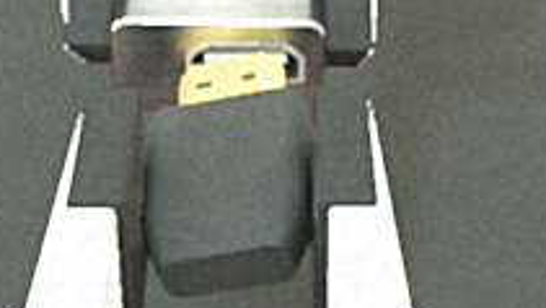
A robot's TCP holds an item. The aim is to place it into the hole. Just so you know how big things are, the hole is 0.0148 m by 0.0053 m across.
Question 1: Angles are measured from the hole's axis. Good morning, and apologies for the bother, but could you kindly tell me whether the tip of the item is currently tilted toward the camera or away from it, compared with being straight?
Toward

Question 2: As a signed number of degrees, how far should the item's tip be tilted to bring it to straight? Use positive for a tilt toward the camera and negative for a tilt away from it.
-10°

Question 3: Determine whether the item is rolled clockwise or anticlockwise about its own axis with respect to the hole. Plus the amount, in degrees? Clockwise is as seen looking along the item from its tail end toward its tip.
16 deg anticlockwise

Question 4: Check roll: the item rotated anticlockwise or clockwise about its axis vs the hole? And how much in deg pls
16 deg anticlockwise

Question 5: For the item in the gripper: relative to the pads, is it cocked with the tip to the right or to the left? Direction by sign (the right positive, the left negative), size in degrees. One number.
0
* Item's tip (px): [231, 69]
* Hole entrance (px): [245, 62]
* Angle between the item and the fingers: 10 deg
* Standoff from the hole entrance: 2.1 mm
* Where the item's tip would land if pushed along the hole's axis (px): [231, 61]
